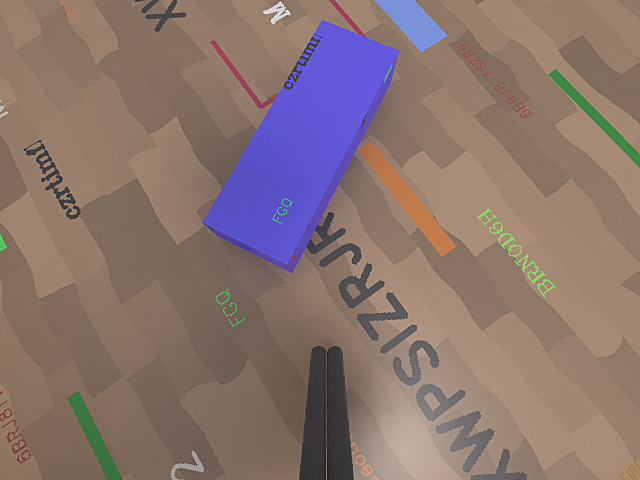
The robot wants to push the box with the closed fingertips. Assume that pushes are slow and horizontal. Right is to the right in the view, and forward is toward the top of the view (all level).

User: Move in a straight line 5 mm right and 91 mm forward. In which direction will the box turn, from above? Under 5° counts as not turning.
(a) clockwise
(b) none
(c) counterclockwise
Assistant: b
